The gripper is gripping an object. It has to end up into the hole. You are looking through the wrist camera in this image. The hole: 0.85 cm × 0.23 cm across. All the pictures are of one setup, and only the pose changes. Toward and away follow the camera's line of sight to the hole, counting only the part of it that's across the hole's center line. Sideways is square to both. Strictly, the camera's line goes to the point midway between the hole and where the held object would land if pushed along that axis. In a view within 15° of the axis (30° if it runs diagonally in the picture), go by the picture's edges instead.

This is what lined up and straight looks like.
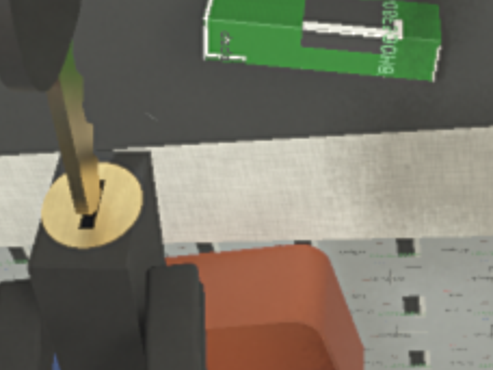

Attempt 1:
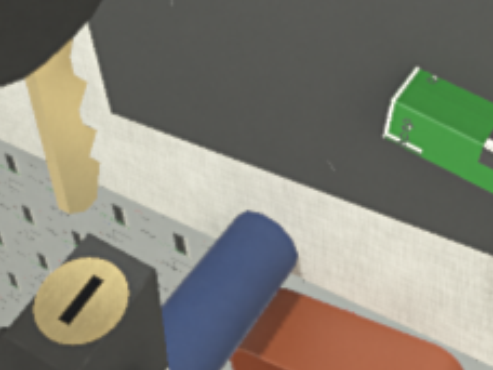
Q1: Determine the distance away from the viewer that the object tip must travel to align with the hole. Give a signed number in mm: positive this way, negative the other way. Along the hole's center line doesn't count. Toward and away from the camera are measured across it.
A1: -3.1
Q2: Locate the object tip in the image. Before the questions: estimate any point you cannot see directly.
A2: (86, 201)

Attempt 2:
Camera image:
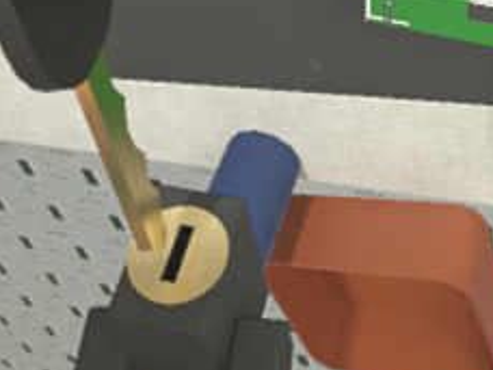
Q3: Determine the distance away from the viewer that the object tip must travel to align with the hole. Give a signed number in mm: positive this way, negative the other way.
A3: -1.0
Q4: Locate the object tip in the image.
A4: (158, 241)

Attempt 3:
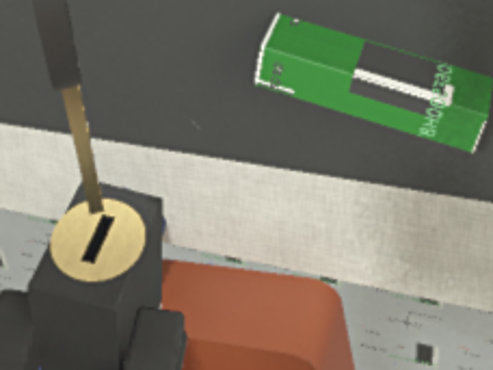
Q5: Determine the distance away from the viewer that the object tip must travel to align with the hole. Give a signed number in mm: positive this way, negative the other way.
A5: 1.6
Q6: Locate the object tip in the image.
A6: (95, 202)

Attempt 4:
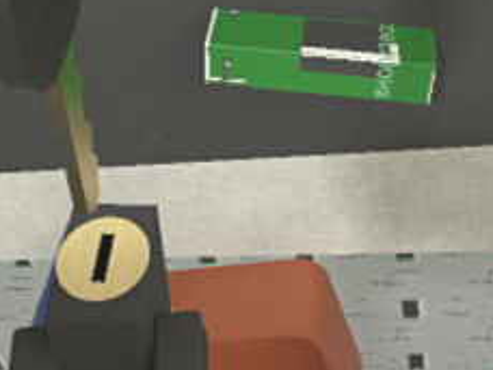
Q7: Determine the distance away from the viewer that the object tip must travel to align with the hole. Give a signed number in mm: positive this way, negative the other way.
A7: 0.0
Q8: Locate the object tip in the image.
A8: (91, 201)

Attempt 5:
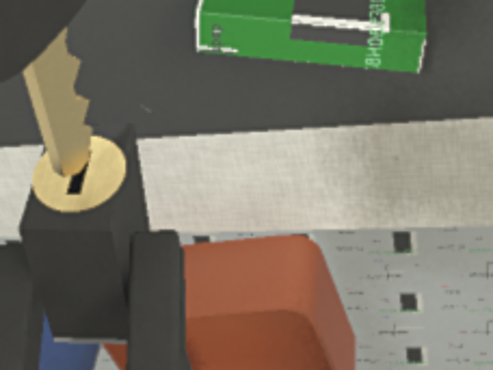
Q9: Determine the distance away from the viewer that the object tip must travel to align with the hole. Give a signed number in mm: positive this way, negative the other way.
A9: 2.5
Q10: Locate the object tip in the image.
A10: (78, 162)

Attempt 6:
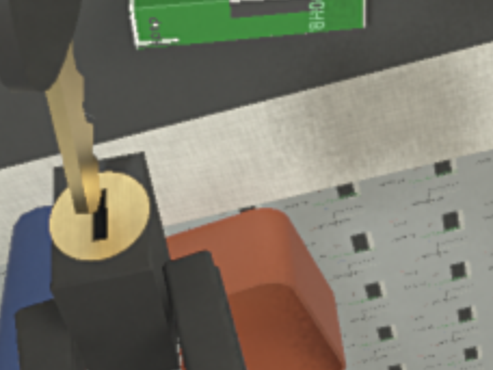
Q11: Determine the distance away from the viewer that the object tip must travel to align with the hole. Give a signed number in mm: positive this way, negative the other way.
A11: -1.3
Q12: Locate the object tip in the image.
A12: (91, 202)

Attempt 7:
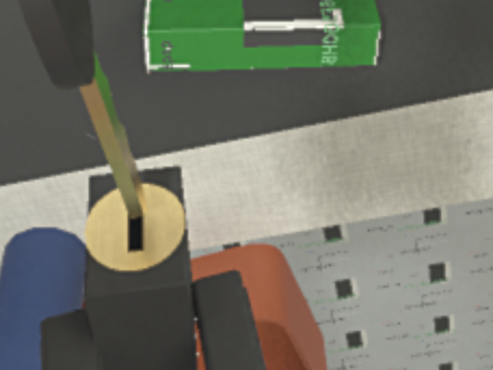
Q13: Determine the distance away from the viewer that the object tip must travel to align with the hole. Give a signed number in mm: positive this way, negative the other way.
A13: -1.4
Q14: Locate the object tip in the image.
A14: (139, 206)
